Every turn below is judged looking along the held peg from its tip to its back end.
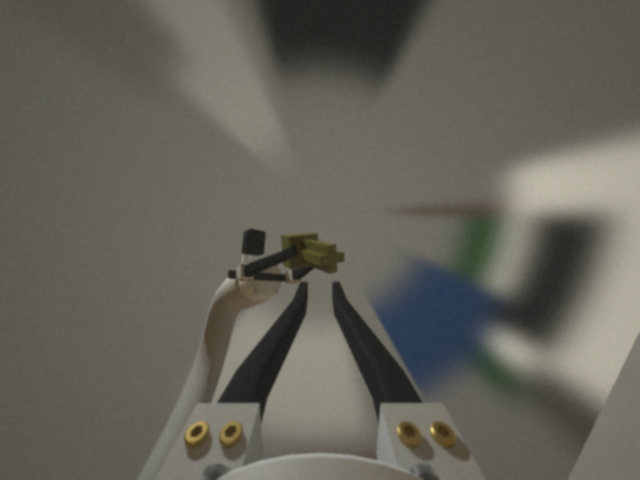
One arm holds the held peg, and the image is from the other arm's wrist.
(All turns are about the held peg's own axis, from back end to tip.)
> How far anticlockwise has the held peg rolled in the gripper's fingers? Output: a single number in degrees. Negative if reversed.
16
